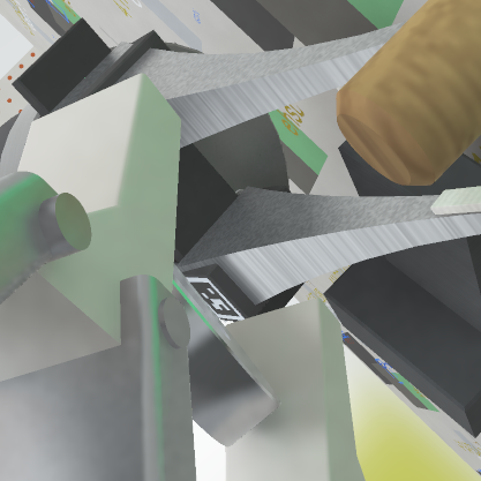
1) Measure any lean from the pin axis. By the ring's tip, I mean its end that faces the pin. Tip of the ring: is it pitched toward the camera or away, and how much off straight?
Toward, 4°
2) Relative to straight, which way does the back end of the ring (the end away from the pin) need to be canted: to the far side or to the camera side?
Camera side
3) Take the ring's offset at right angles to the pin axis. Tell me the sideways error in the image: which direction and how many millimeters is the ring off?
Left, 4.7 mm
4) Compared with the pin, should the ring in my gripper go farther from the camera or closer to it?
It should go closer to the camera.
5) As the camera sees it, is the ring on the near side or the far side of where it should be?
the far side
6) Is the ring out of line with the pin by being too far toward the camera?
No
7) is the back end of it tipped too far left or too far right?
left
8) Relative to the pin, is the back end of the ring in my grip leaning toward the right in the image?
No
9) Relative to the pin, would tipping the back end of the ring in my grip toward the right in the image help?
Yes
